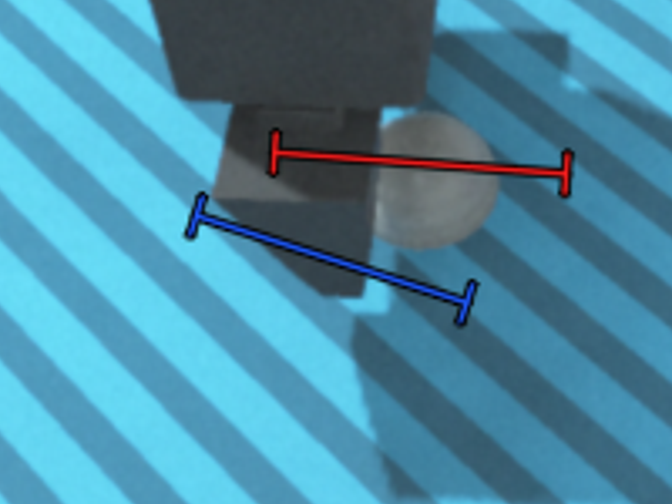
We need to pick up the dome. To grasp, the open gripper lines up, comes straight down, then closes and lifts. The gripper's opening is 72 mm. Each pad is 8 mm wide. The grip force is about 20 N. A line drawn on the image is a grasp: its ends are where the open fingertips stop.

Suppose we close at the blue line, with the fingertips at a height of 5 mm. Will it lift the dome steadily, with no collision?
No.
